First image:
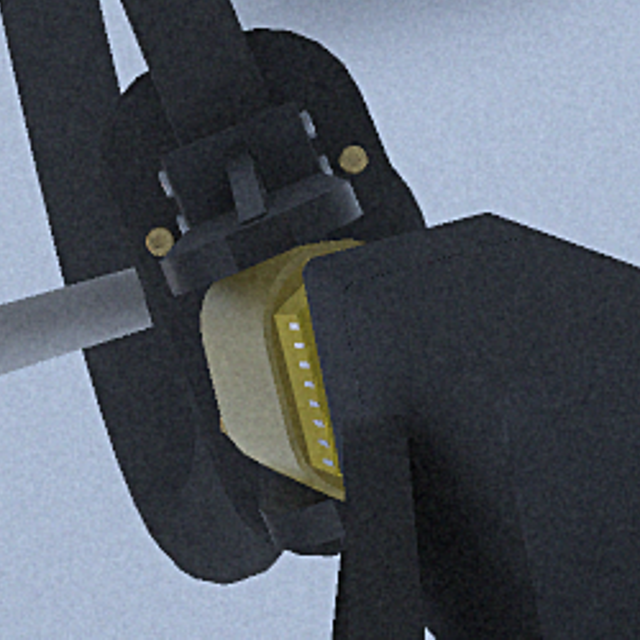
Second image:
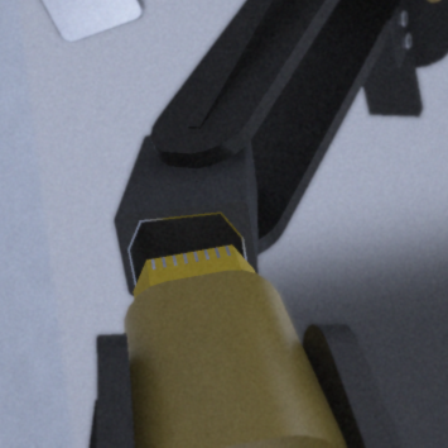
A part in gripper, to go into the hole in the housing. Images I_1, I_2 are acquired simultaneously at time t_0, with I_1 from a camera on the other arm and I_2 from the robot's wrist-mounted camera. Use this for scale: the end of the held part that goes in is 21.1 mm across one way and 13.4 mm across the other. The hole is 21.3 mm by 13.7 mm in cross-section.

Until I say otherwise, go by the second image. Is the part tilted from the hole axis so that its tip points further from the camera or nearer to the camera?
Further
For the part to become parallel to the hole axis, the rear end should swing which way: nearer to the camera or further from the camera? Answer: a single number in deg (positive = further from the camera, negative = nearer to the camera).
3.5
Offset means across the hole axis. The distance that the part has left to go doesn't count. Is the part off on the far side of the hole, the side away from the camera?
No
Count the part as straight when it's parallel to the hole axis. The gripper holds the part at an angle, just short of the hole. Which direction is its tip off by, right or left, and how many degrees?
Left, 10.5 degrees
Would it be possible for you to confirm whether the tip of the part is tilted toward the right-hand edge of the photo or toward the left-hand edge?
It is tilted toward the left-hand edge.
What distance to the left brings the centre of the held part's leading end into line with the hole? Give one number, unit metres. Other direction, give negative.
0.0024
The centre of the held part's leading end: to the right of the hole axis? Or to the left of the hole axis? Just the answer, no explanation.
Right
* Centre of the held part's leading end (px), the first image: (386, 373)
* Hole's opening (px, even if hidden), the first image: (428, 381)
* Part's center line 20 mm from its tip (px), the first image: (334, 366)
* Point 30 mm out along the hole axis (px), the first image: (331, 312)
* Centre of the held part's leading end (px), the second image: (194, 286)
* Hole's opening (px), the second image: (186, 250)
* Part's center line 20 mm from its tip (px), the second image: (211, 352)
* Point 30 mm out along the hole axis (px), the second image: (171, 345)
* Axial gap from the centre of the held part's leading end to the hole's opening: 0.0133 m
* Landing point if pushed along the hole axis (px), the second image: (199, 249)
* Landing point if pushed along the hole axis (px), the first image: (434, 410)
